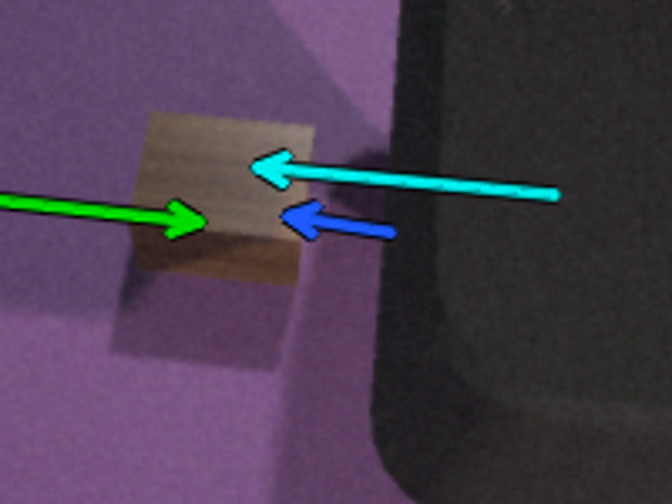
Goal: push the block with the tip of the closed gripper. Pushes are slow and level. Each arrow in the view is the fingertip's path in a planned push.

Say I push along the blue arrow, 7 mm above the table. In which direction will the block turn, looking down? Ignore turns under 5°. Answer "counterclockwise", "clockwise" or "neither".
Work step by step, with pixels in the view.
The push goes from (391, 232) to (288, 216).
In the view, it goes mostly left.
The center of mass is at (224, 199). Projected to the push's height, it's at (225, 206).
The push's line passes through the center of mass.
Pushing left, through the center of mass, slides it with almost no turn.
Answer: neither
